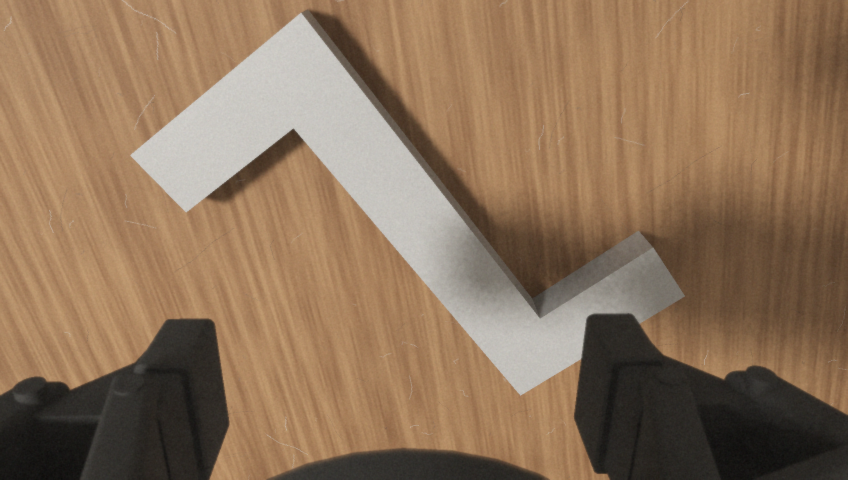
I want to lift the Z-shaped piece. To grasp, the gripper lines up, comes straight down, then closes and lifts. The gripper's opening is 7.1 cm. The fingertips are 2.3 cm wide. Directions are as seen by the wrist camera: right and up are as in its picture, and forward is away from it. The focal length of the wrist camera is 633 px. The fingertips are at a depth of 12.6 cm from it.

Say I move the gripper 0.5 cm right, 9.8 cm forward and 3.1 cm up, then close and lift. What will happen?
It's held firmly, and lifts cleanly.

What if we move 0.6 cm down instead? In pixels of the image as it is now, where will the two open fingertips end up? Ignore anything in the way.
(223, 403) and (579, 397)

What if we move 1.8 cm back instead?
(192, 396) and (606, 389)
